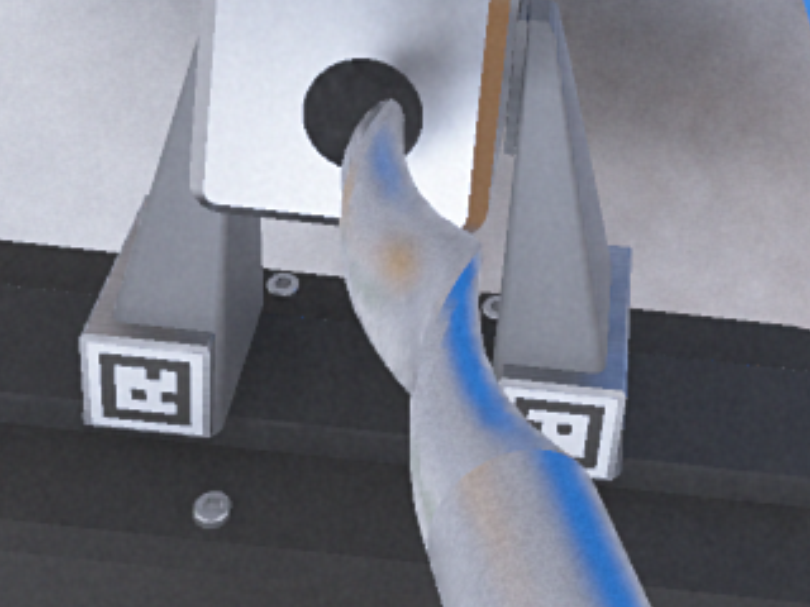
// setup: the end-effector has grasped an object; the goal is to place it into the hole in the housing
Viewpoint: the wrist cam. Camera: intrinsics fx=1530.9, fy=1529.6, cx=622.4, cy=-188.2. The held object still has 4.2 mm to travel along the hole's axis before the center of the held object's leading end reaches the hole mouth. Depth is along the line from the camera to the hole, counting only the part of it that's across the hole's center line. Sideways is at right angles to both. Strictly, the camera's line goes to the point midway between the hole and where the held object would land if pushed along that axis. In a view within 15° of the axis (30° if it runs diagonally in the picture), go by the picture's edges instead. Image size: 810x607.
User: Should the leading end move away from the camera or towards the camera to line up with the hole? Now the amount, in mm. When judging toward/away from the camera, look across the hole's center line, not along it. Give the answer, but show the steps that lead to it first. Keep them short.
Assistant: Leading end at [372, 153], hole at [362, 115]
Gap along the axis ≈ 4.2 mm
Pushed straight in, it lands at [378, 137]
Its miss has a component of 14.3 px away from the camera
Scale that way ≈ 8.81 px/mm
Offset = 14.3 / 8.81 = 1.6 mm
So: Towards, 1.6 mm
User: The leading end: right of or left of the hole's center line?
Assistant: Right
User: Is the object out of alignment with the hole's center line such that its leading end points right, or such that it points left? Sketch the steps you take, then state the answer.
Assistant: Leading end at [372, 153]
50 mm back along its center line: [495, 478]
If it were straight, that would be at [260, 440]
The difference has a component of 235.8 px right
At about 13.63 px/mm, that's 235.8 / 13.63 = 17.3 mm
Its back end leans asin(17.3 / 50) = 20° that way, so its leading end points left
So: Left
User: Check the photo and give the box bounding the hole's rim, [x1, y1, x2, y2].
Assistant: [302, 58, 423, 172]
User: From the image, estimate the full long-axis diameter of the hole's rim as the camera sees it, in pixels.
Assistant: 122 px
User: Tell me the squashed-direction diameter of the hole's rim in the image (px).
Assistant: 113 px
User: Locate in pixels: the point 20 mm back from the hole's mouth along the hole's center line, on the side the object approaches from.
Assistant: [326, 198]
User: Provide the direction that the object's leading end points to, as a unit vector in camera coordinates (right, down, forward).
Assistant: [-0.33, -0.28, 0.90]
